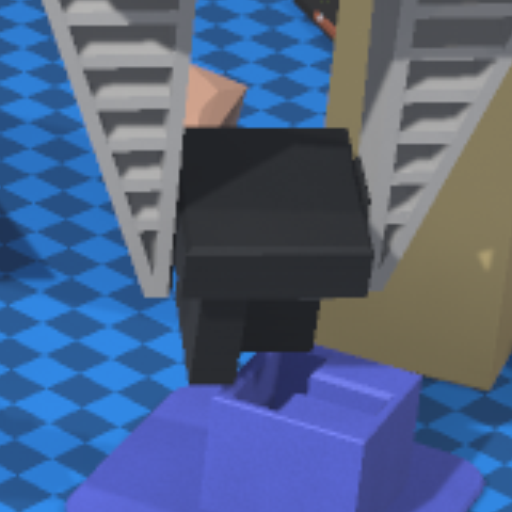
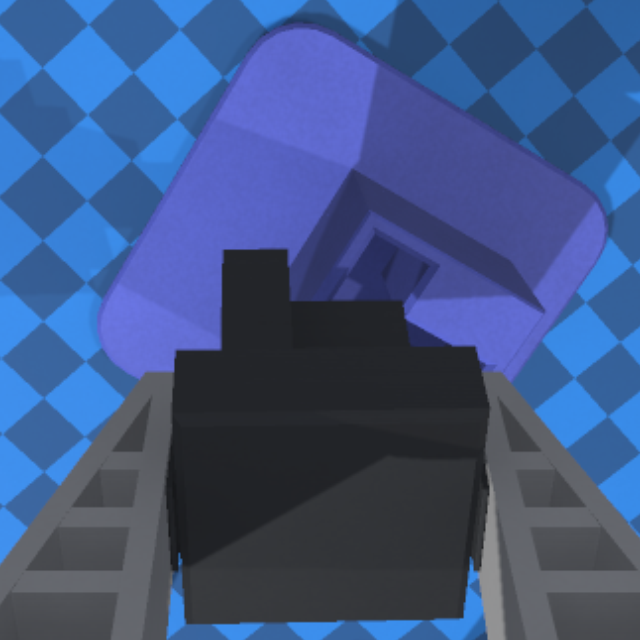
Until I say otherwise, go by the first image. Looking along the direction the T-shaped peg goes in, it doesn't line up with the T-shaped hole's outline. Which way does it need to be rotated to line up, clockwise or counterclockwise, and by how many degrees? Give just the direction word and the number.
clockwise 31.6

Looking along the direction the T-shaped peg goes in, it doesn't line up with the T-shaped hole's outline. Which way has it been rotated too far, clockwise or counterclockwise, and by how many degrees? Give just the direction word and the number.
counterclockwise 31.6

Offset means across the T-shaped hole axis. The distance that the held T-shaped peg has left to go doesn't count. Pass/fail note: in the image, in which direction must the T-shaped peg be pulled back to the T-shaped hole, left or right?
Right

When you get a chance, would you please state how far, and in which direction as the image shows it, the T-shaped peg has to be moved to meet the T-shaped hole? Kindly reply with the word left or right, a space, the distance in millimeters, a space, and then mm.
right 14 mm

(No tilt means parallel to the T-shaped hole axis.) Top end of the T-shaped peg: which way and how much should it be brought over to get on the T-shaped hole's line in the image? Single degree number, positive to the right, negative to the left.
-1.8°

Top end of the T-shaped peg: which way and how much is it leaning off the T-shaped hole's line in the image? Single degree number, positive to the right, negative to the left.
1.8°

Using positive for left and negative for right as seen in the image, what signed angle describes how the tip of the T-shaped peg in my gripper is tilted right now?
1.8°

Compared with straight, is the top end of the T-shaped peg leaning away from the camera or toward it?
Toward

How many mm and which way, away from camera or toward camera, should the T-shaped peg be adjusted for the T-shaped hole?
4 mm toward the camera.
